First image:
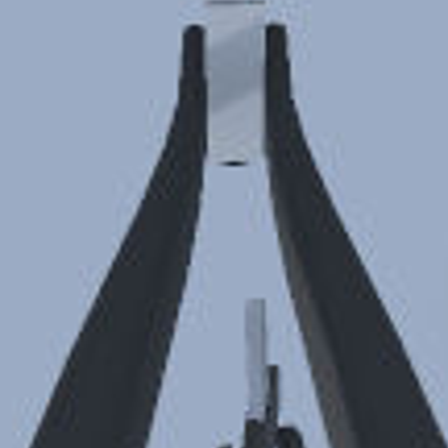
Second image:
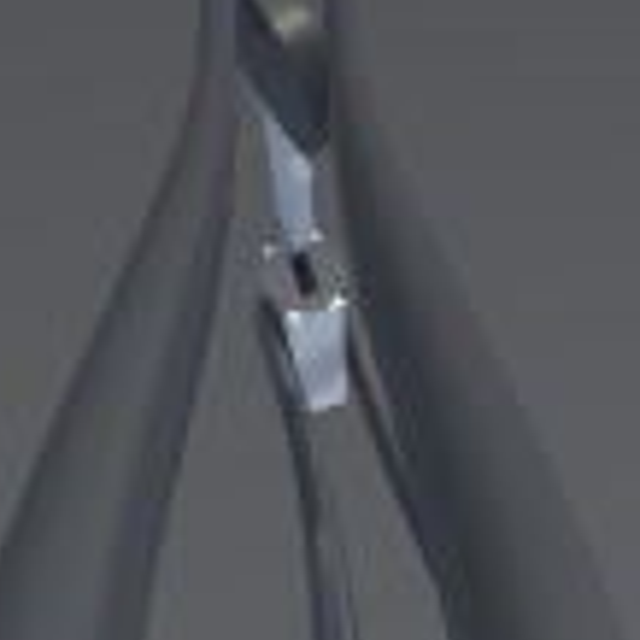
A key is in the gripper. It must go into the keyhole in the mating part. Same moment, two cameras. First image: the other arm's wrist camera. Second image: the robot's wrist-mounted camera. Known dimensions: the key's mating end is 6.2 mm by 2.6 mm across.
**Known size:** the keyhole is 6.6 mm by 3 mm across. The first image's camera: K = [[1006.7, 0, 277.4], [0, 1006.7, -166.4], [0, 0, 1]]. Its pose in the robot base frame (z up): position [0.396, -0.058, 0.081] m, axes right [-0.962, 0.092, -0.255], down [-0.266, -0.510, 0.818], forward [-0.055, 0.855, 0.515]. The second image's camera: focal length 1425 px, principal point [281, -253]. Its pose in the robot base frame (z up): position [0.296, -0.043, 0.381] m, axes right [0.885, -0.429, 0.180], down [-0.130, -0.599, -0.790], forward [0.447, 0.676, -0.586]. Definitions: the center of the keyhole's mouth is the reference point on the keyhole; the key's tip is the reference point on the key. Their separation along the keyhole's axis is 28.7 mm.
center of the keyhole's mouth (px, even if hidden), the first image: [235, 133]
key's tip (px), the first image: [253, 304]
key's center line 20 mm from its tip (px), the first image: [257, 374]
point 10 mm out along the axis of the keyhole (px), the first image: [235, 178]
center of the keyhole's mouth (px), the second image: [304, 274]
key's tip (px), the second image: [301, 237]
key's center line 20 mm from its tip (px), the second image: [289, 151]
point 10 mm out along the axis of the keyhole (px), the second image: [302, 240]
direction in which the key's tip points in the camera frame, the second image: [0.08, 0.74, 0.67]
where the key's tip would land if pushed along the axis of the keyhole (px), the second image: [306, 340]
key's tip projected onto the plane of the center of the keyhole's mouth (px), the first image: [254, 183]
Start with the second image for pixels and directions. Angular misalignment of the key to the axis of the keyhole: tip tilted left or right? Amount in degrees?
2° right
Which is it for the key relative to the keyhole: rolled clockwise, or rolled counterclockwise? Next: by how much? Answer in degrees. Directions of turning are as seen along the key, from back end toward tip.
Unclear from this view: somewhere between 8° counterclockwise and 39° counterclockwise. I'd look again from closer, or from another side.
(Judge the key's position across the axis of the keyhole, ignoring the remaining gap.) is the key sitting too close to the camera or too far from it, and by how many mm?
too close to the camera, 10 mm
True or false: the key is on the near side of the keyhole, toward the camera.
True
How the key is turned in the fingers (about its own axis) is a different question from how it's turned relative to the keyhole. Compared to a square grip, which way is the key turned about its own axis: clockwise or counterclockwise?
counterclockwise
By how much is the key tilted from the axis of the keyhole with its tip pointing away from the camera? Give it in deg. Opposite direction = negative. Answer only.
0
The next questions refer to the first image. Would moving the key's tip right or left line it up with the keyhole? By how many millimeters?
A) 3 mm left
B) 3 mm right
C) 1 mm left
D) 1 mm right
A
